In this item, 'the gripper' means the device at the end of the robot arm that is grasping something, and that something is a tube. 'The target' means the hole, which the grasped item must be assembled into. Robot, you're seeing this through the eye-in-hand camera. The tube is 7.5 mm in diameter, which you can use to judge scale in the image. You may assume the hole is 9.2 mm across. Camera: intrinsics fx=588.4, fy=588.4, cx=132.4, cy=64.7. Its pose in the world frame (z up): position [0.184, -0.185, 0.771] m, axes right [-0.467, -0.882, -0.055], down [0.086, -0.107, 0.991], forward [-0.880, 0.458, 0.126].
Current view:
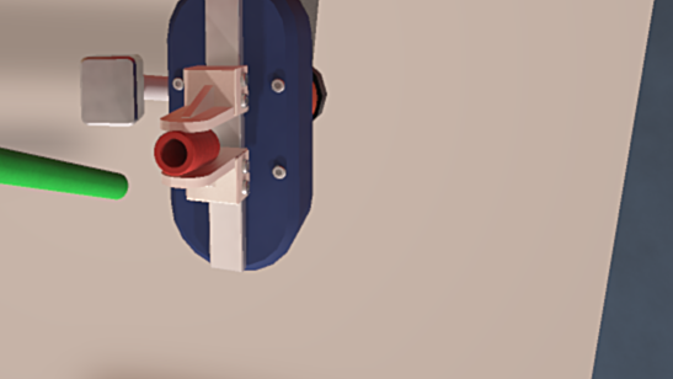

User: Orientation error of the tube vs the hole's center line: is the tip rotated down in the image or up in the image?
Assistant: Down

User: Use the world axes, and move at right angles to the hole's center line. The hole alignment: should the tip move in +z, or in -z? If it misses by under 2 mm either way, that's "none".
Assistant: -z

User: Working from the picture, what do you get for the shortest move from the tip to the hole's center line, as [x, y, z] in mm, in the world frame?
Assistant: [-1.3, -7.3, -8.3]

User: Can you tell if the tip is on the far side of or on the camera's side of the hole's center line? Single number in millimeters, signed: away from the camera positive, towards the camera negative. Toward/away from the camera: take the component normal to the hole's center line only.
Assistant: 10.3

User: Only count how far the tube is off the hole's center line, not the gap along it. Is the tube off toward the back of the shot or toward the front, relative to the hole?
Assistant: Toward the back

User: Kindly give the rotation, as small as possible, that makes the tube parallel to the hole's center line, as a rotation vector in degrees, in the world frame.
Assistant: [-1, -13, -6]

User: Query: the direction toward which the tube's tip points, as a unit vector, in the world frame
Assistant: [-0.94, -0.07, 0.34]

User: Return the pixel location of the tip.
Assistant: (116, 186)

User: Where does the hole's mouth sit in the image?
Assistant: (173, 153)

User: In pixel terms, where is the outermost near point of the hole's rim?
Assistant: (186, 149)

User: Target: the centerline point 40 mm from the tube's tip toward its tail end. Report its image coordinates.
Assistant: (27, 170)

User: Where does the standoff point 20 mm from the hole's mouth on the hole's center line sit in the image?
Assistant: (147, 160)

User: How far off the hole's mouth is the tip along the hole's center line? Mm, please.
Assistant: 22.6 mm

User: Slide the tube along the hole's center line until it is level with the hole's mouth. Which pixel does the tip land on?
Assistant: (149, 175)

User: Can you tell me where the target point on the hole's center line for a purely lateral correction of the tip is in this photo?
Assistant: (143, 161)

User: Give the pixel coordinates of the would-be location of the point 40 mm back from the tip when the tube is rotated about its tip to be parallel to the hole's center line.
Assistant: (34, 213)
